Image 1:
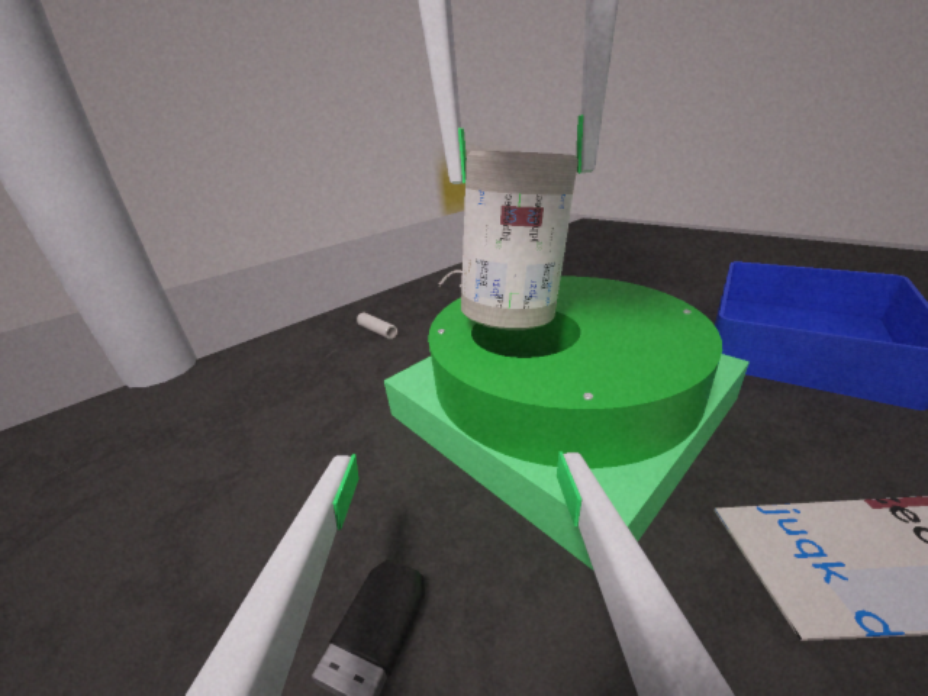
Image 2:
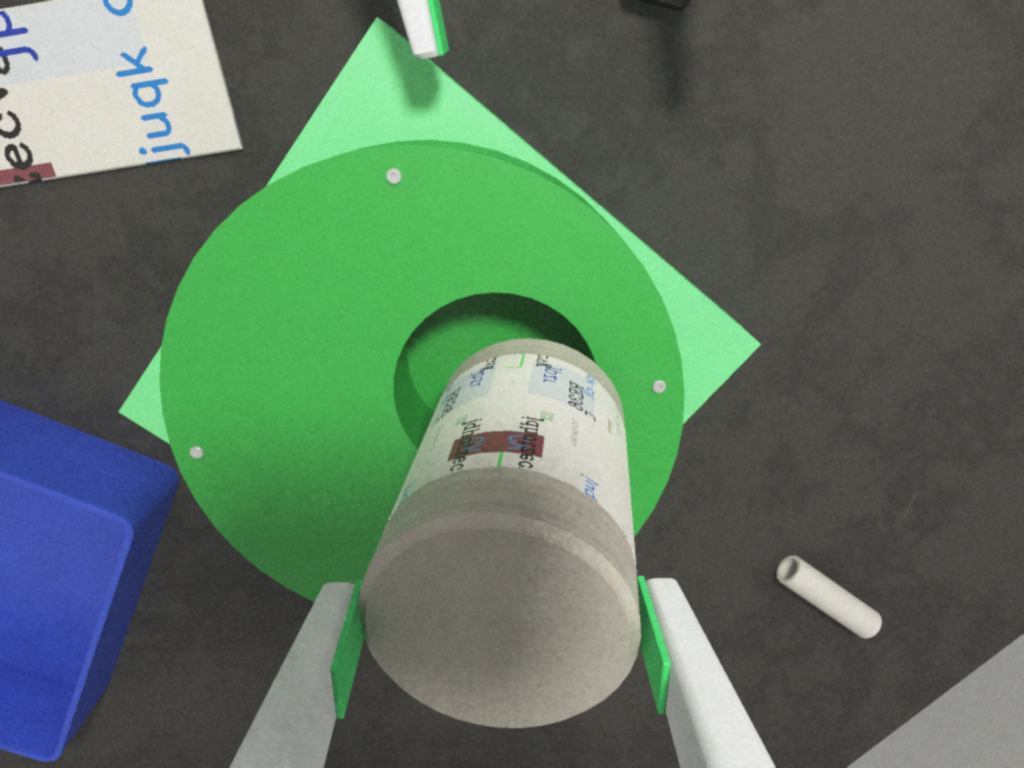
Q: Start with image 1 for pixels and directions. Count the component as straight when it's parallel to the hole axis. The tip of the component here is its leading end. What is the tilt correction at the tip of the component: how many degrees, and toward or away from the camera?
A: 4° away from the camera
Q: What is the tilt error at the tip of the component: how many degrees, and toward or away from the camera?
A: 4° toward the camera
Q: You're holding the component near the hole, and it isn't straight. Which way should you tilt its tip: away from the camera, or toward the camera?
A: away
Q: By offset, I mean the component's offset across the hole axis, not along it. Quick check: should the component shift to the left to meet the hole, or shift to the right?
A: It should shift to the right.
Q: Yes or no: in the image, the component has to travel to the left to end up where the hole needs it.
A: No
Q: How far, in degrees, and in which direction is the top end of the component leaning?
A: 7° to the right
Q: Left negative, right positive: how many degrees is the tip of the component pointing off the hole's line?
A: -7°
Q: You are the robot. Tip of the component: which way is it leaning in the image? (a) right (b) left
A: b
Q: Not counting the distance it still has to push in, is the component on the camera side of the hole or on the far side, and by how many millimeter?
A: On the far side, 5.9 mm.
